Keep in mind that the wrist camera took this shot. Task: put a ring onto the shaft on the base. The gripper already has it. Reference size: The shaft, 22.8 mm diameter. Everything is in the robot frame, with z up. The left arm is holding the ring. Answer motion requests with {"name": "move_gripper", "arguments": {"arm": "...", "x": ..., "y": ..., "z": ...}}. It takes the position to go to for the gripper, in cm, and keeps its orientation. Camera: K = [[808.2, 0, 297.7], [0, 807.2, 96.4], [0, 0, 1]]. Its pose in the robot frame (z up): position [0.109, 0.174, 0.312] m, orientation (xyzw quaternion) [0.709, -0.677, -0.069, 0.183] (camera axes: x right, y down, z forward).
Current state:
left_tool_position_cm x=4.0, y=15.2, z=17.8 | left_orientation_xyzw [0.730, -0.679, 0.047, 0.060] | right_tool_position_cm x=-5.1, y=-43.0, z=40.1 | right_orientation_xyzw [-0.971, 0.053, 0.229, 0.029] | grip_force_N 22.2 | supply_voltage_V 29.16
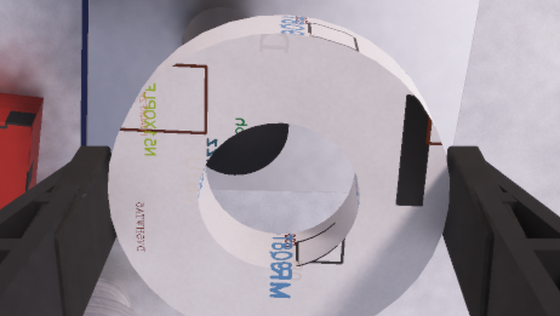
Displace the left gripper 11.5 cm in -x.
{"name": "move_gripper", "arguments": {"arm": "left", "x": -7.5, "y": 15.2, "z": 17.8}}
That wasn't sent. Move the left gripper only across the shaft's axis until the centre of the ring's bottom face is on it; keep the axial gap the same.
{"name": "move_gripper", "arguments": {"arm": "left", "x": 3.8, "y": 15.8, "z": 17.8}}
